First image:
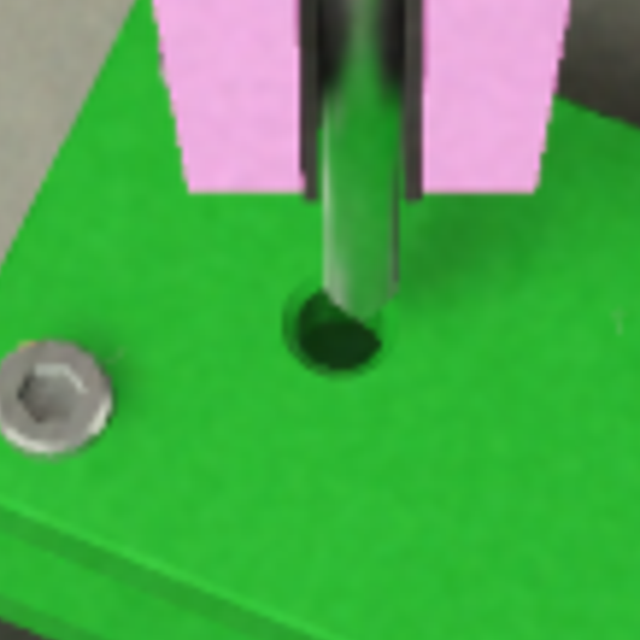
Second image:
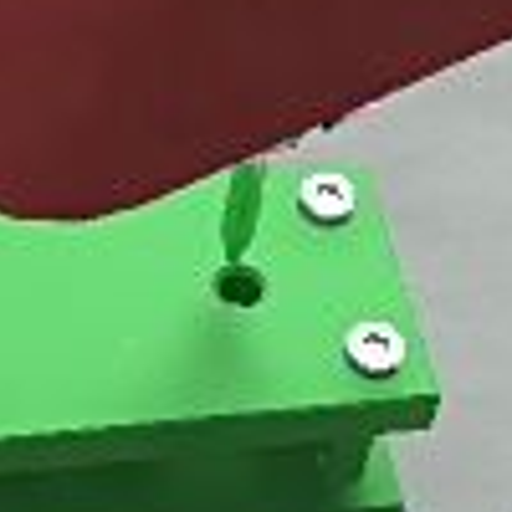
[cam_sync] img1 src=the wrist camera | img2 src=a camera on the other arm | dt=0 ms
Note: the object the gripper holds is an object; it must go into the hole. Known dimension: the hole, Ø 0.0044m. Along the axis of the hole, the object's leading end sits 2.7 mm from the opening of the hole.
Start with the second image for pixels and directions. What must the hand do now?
Shift the object 1.3 mm right. Then push it straight in.
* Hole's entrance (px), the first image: (340,322)
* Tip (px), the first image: (361,317)
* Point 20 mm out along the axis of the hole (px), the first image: (338,162)
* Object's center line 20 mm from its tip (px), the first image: (361,154)
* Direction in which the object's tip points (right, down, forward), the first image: [0.00, 0.37, 0.93]
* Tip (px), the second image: (230,267)
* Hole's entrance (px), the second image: (239,286)
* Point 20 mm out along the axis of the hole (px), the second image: (269,144)
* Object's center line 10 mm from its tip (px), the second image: (244,197)
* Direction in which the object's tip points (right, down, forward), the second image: [-0.11, 0.55, 0.83]
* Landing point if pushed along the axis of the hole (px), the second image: (226,285)
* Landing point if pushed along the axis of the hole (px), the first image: (361,337)
